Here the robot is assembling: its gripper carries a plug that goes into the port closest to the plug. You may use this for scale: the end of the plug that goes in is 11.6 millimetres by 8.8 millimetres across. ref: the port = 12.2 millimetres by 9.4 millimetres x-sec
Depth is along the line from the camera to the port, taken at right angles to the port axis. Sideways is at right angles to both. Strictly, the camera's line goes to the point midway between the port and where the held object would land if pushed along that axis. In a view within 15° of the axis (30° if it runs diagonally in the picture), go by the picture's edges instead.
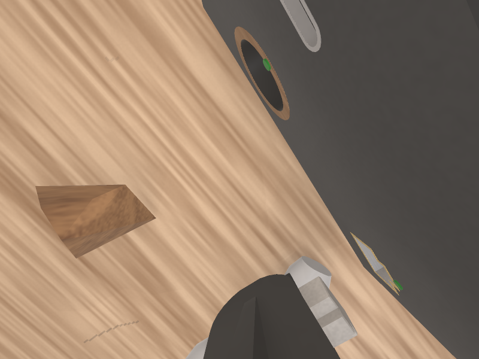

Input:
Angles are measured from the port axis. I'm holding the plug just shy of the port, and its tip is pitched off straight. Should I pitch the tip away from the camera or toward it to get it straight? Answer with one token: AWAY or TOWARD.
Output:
AWAY

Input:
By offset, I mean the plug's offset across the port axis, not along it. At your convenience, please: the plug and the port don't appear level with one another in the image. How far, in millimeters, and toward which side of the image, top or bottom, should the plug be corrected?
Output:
Toward the top, 4 mm

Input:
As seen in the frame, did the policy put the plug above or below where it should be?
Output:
Below

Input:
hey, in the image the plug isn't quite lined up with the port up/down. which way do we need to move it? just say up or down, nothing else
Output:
up

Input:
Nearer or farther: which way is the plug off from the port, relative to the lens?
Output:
Nearer

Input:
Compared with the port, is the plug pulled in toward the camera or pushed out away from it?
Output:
Pulled in

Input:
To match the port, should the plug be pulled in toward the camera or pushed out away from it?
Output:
Pushed out
